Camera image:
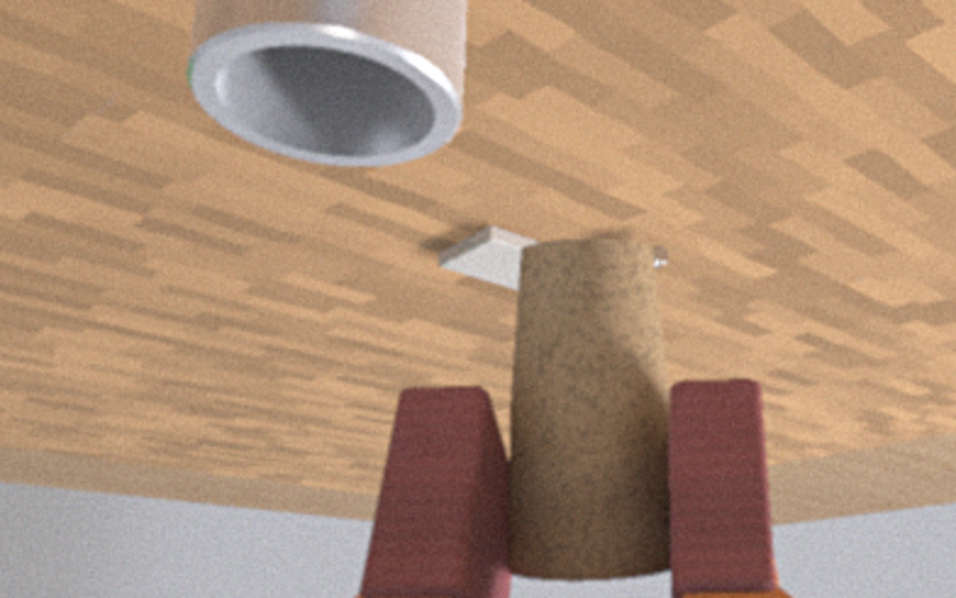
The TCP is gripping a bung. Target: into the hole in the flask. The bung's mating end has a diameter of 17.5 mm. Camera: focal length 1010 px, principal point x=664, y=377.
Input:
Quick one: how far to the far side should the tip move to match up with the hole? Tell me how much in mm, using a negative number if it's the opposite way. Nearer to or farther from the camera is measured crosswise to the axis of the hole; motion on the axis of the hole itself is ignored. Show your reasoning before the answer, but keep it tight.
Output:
Tip at x=586, y=250, hole at x=329, y=106
Gap along the axis ≈ 1.9 mm
Pushed straight in, it lands at x=587, y=234
Its miss has a component of 106.3 px to the far side
Scale that way ≈ 4.68 px/mm
Offset = 106.3 / 4.68 = 22.7 mm
Final answer: -22.7

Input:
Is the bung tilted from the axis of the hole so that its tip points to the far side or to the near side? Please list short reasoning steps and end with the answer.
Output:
If it were straight, the bung would be seen about 67° from end-on
It's seen about 81° from end-on
Its back end leans 81 - 67 = 14° to the far side, so its tip points to the near side
Final answer: near side

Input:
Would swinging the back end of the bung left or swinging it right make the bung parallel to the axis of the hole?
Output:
left

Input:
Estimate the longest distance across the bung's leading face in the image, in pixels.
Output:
131

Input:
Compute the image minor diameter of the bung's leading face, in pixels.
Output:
22

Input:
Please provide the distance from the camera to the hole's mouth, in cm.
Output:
9.4 cm

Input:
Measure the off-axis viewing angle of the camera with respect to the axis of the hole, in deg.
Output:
60

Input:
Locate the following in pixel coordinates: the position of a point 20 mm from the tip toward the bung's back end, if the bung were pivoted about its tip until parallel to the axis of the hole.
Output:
x=585, y=426

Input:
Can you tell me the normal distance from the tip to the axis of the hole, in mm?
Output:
33.7
